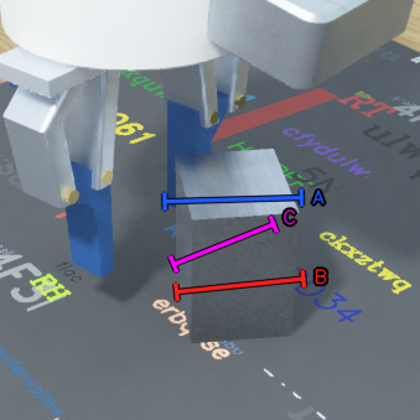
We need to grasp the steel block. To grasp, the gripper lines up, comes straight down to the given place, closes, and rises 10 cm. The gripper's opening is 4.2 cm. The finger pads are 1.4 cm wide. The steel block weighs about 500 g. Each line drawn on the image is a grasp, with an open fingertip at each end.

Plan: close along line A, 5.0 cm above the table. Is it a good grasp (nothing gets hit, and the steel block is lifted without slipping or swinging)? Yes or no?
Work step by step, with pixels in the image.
Open fingertips: (164, 201) and (301, 197)
Way in: clear.
Between the pads: nothing. They close 0.3 cm short of it.
Answer: No
